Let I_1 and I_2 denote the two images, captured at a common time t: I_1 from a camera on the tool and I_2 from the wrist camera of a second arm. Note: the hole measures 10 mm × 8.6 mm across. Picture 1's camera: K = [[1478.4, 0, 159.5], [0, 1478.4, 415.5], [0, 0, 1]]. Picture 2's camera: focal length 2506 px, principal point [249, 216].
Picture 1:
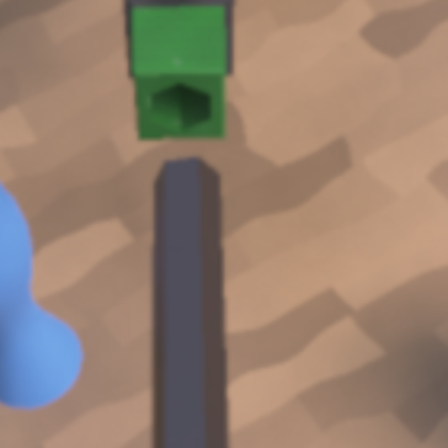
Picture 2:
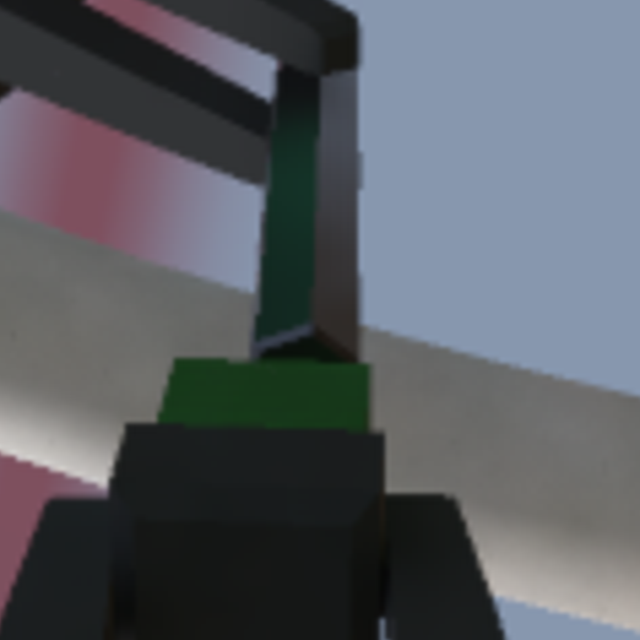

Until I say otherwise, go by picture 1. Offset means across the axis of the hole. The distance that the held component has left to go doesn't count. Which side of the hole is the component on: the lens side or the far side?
the far side
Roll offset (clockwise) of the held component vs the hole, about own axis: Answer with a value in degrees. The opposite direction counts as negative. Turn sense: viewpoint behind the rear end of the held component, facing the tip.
21
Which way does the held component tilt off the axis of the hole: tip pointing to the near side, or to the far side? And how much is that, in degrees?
far side, 3°
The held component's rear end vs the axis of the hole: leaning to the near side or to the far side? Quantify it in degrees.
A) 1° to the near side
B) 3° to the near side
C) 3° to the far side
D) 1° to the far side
B
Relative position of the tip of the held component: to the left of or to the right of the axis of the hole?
right
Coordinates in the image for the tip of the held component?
[186, 176]
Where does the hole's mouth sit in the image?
[180, 107]
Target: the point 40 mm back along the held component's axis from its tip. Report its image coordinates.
[190, 418]
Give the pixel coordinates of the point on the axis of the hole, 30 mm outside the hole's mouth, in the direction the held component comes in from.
[182, 281]
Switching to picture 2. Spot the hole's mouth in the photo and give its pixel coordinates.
[274, 439]
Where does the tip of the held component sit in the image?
[301, 381]
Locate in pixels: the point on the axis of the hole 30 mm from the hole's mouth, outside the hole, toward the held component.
[303, 277]
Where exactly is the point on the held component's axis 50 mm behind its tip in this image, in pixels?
[311, 157]
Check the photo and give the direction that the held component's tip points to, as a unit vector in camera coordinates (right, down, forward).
[-0.04, 0.36, -0.93]
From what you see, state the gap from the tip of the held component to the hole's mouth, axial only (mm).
11.4 mm
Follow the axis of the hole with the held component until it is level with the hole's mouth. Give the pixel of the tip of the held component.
[290, 449]
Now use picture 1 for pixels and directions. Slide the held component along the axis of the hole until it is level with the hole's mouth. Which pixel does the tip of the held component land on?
[186, 113]
